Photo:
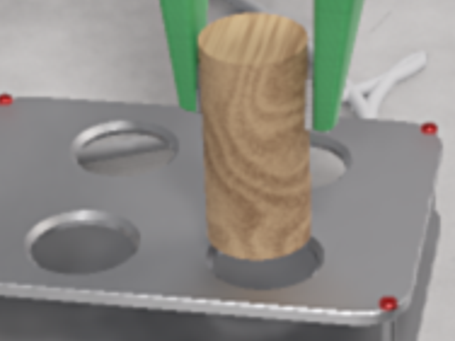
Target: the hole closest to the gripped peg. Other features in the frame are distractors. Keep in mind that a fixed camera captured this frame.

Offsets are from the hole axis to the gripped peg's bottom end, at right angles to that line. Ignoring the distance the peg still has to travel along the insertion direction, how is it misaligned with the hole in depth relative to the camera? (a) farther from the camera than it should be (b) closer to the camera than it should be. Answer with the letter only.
a
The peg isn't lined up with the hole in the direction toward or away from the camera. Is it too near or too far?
Too far
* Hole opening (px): (265, 256)
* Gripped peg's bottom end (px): (258, 230)
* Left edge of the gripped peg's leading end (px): (206, 232)
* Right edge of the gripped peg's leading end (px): (311, 229)
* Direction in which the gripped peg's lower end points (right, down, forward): [0.04, 0.85, 0.53]
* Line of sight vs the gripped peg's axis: 57°
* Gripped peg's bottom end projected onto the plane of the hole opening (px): (259, 250)
